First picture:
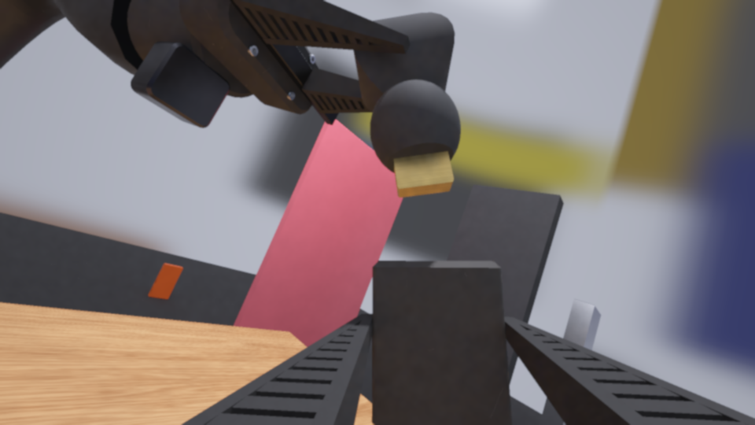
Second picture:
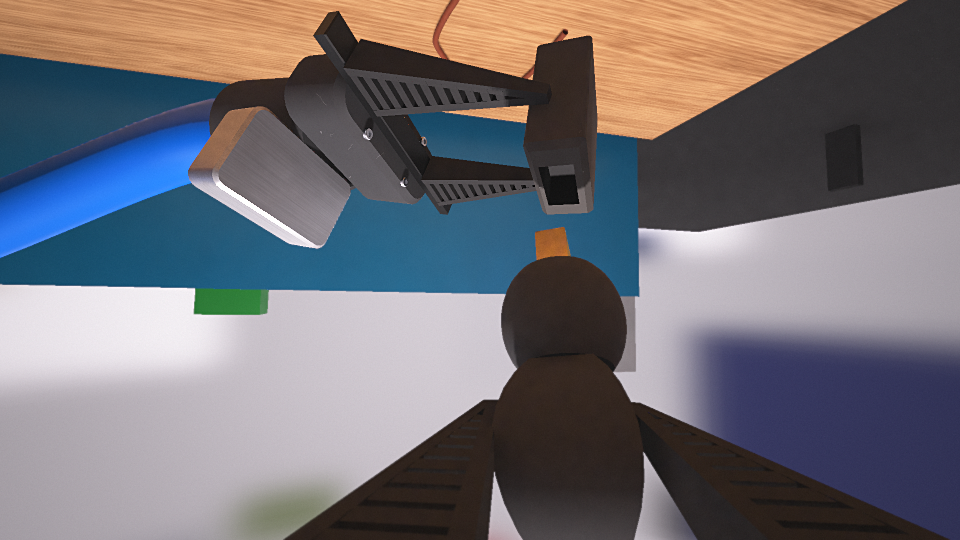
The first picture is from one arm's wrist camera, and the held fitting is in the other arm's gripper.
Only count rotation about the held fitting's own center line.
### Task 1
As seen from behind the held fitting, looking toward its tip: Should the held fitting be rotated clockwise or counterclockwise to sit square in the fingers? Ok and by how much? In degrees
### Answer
13° clockwise

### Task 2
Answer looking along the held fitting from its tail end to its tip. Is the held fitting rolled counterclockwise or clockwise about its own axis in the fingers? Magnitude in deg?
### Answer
13° counterclockwise

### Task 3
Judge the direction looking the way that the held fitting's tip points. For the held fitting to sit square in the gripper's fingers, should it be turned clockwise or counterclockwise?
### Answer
Clockwise
